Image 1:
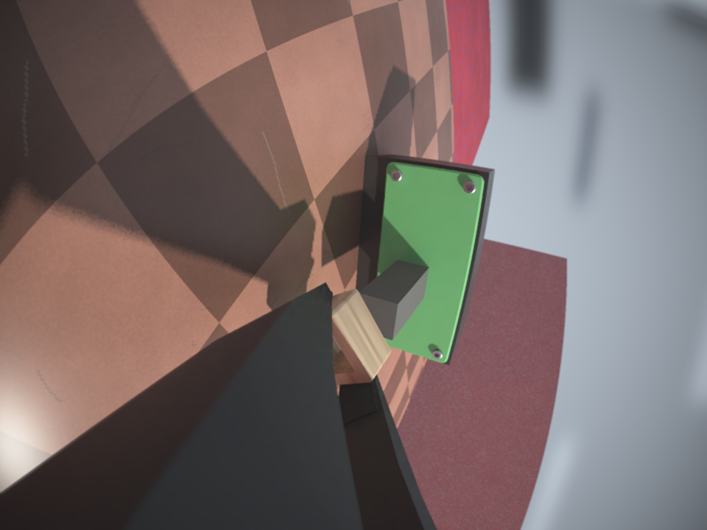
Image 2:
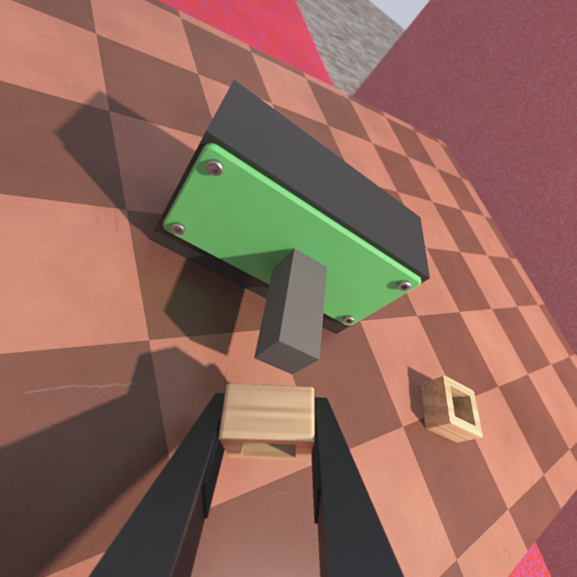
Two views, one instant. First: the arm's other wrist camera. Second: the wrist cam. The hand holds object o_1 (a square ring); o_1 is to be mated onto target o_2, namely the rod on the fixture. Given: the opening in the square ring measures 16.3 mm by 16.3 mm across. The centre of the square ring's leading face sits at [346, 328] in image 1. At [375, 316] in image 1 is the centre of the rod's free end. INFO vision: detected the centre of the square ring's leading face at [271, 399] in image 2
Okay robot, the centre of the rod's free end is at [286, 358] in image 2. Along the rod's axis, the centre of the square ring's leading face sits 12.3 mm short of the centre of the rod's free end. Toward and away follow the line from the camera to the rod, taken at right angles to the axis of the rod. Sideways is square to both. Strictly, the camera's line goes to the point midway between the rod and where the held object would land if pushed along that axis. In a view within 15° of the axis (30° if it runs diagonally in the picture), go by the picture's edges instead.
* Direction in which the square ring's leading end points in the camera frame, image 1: [0.48, -0.40, 0.78]
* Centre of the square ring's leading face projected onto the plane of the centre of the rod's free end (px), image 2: [277, 364]
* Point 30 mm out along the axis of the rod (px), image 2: [271, 457]
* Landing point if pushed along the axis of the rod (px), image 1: [362, 312]
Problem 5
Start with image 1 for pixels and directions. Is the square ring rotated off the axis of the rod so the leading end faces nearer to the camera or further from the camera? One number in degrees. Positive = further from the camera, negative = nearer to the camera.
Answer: -5
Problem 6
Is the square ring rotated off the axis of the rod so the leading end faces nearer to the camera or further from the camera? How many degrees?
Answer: 5 degrees nearer
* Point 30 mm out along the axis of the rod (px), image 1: [332, 361]
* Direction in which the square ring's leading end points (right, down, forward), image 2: [0.04, -0.81, 0.59]
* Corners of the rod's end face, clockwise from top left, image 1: [358, 292], [397, 304], [392, 340], [355, 328]
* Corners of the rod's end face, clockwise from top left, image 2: [253, 358], [279, 340], [319, 359], [292, 374]
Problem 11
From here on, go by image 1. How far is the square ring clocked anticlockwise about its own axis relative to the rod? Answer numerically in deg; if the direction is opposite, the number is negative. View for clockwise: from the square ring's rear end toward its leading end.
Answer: 33
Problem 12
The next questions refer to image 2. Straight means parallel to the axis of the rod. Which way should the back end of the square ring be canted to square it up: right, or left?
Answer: It should be canted left.
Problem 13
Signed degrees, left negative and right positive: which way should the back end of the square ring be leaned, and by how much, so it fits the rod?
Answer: -5°
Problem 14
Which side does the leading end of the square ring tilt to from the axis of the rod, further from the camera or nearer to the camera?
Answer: Nearer
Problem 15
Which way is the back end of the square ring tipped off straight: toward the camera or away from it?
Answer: The back end is tipped away from the camera.
